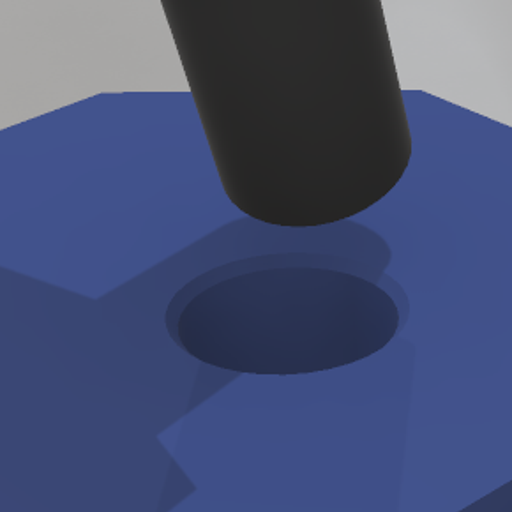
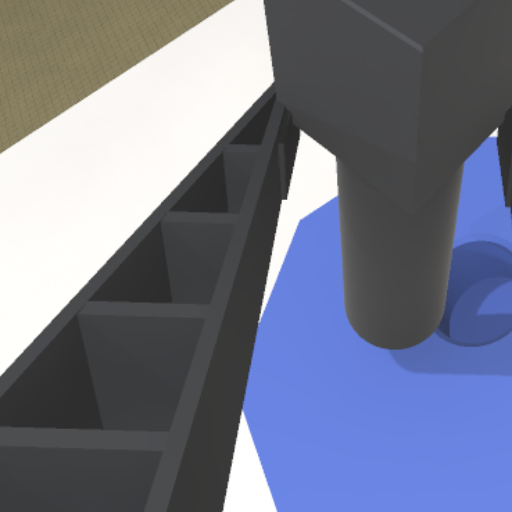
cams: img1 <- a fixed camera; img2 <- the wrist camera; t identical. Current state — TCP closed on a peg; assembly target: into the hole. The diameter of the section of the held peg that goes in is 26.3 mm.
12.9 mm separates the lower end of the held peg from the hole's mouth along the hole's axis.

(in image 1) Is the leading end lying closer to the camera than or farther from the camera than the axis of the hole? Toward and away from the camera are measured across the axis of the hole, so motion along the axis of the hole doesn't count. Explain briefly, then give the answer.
Image 1: leading end at (315, 155), hole at (287, 310)
Image 2: leading end at (394, 299), hole at (474, 287)
Let g be the gap along the axis, d the offset away from image 1's camera, and s the offset to the right in image 1
s ≈ 5.0 mm
In image 1 it looks 20.5 mm out along the axis: 0.87 g + 0.49 d - 0.01 s = 20.5
In image 2 it looks -19.3 mm across the axis (right is positive): -0.99 d - 0.12 s = -19.3
Solving: g = 13.0 mm, d = 18.9 mm
Final answer: farther

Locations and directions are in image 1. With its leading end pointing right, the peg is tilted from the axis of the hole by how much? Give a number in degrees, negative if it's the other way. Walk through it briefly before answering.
Leading end at (315, 155)
20 mm back along its center line: (283, 40)
If it were straight, that would be at (306, 12)
The difference has a component of 25.3 px left
At about 7.86 px/mm, that's 25.3 / 7.86 = 3.2 mm
Its upper end leans asin(3.2 / 20) = 9° that way, so its leading end points right
Final answer: 9

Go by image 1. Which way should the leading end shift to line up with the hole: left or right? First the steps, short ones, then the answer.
Leading end at (315, 155), hole at (287, 310)
Gap along the axis ≈ 12.9 mm
Pushed straight in, it lands at (320, 240)
Its miss has a component of 37.0 px right
Scale that way ≈ 7.47 px/mm
Offset = 37.0 / 7.47 = 5.0 mm
Final answer: left

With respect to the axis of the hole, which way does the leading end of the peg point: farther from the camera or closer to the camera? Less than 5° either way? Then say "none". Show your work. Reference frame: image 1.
If it were straight, the peg would be seen about 65° from end-on
It's seen about 48° from end-on
Its upper end leans 65 - 48 = 17° closer to the camera, so its leading end points farther from the camera
Final answer: farther
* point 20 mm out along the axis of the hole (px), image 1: (277, 170)
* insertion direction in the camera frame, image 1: [0.00, 0.81, 0.59]
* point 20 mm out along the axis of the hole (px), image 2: (454, 254)
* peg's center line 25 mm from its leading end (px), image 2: (396, 251)
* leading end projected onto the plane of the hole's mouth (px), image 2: (409, 318)

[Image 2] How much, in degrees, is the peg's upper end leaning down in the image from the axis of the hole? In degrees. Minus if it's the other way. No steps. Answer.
-2

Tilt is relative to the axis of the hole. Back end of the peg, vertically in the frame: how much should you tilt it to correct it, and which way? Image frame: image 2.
2°, down
